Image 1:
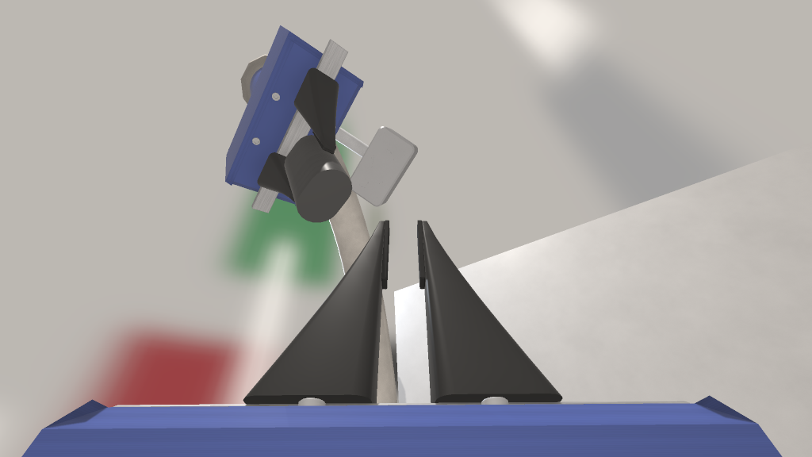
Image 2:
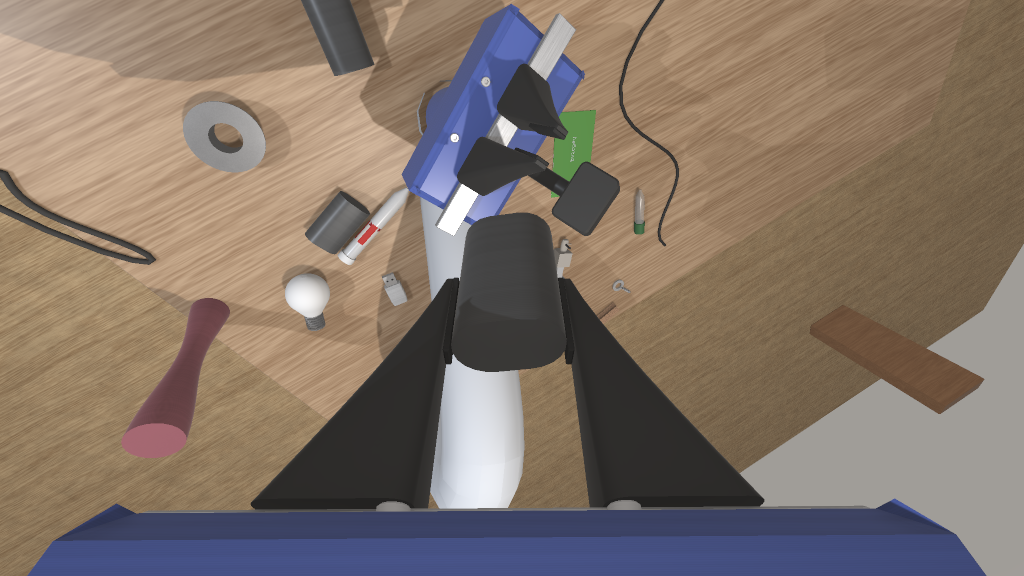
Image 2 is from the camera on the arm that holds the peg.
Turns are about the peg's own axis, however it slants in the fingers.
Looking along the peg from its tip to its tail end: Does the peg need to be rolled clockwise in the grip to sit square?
no
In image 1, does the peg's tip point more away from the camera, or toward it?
toward
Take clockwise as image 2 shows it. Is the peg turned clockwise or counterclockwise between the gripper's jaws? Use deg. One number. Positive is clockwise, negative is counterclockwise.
-9
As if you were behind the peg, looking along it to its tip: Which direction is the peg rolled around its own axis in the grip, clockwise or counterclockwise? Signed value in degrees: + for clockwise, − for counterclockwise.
-9
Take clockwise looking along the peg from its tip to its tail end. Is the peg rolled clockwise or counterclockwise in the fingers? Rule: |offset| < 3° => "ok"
clockwise
